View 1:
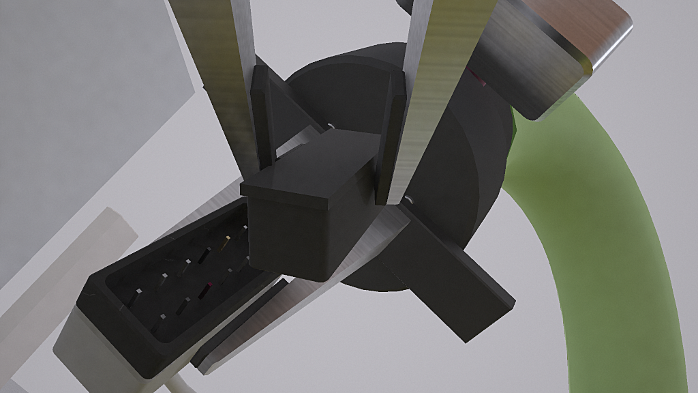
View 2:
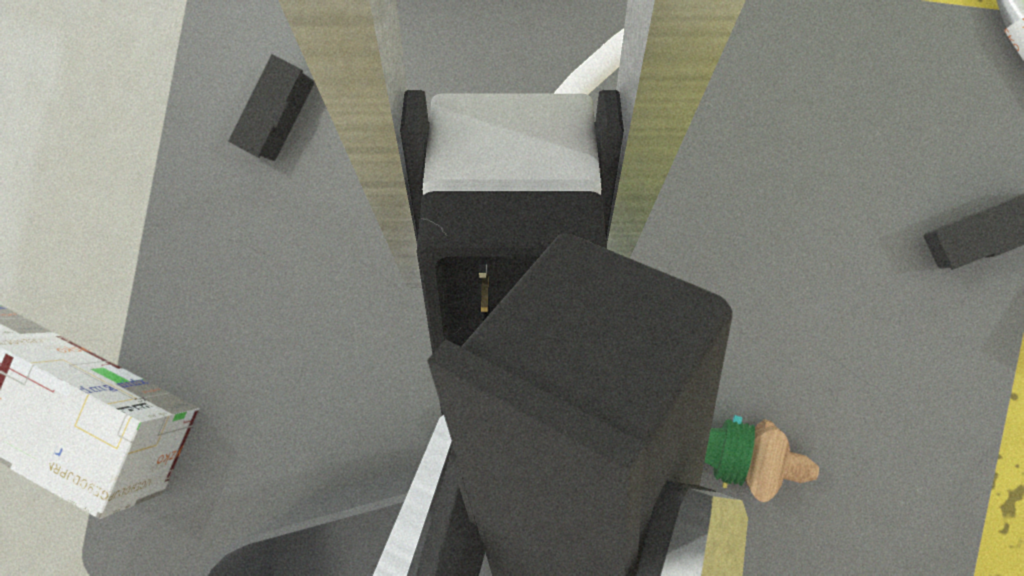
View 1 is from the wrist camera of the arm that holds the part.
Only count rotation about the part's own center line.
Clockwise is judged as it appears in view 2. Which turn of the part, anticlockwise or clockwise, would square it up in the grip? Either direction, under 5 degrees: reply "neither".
anticlockwise
